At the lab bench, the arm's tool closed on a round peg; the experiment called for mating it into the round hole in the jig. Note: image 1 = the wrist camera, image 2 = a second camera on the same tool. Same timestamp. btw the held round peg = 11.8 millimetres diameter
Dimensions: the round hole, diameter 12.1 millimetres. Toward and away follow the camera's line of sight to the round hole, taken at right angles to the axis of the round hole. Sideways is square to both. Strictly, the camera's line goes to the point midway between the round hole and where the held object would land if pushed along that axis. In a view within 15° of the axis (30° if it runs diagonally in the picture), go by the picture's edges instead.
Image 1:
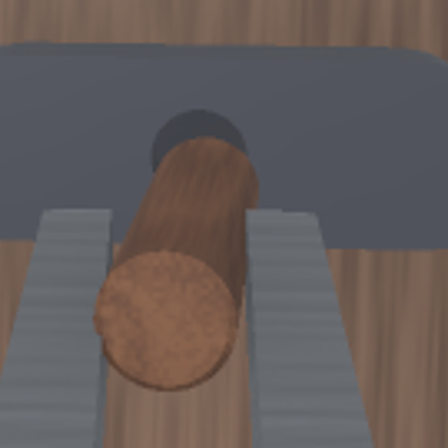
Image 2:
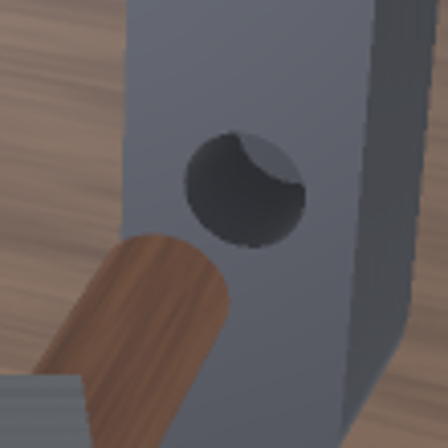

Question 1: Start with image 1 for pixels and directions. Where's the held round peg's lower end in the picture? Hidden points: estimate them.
(206, 188)
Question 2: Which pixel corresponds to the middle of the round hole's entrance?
(199, 157)
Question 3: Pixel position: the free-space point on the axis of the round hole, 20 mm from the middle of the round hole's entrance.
(201, 181)
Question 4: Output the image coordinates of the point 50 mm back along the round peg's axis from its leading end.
(169, 308)
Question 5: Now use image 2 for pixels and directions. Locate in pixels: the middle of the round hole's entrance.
(244, 190)
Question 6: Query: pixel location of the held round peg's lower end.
(166, 288)
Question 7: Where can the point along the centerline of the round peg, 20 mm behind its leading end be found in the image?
(91, 414)
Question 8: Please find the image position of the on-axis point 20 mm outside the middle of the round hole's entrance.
(171, 280)
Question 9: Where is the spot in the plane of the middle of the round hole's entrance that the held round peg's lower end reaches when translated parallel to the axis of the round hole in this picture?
(248, 186)
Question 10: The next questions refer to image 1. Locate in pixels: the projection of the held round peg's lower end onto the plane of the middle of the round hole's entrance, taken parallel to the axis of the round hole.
(203, 161)
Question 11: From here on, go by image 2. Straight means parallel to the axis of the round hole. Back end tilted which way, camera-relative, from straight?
Away from the camera.
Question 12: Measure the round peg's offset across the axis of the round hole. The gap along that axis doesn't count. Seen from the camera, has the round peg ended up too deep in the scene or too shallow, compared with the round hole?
Too shallow
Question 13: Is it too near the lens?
Yes
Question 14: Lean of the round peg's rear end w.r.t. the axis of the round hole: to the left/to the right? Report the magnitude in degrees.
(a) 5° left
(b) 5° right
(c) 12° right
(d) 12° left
b
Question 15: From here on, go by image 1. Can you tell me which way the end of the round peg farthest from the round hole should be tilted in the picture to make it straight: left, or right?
Right
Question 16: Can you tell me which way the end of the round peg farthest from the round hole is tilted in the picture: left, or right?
Left
